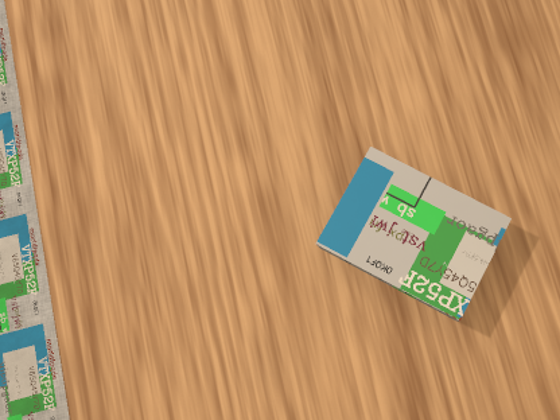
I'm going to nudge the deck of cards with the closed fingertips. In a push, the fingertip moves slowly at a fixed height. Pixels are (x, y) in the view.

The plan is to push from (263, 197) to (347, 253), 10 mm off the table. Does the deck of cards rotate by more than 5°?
Yes

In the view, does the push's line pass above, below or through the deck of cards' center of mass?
Below it
